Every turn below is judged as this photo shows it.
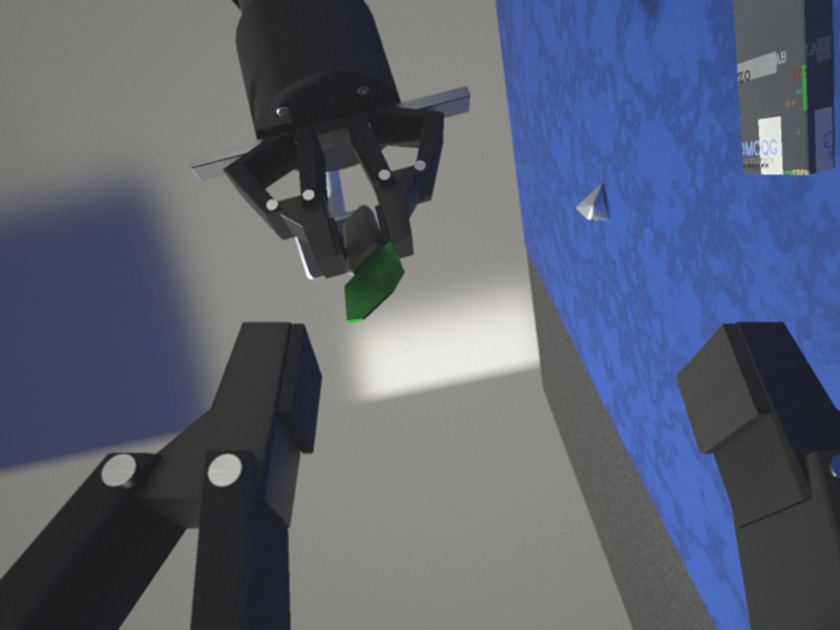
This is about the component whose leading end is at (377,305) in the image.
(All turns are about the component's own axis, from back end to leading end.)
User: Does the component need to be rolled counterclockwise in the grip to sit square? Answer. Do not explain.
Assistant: No
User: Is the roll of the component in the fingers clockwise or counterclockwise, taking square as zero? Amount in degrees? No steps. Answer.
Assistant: 30° counterclockwise
